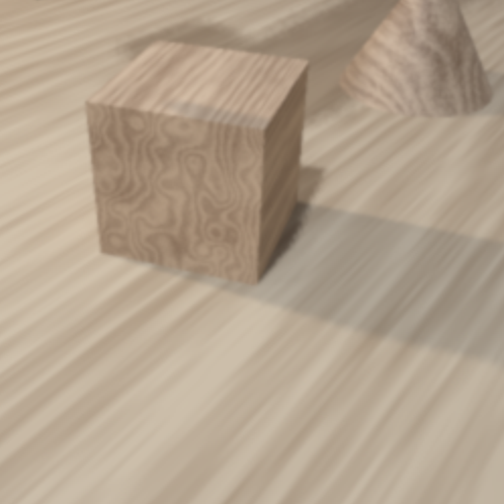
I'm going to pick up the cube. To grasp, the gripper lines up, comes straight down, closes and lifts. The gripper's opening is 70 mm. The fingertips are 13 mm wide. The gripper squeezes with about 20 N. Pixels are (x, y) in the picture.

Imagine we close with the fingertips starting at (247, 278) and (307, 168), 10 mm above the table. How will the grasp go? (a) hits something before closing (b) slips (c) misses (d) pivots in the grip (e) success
e
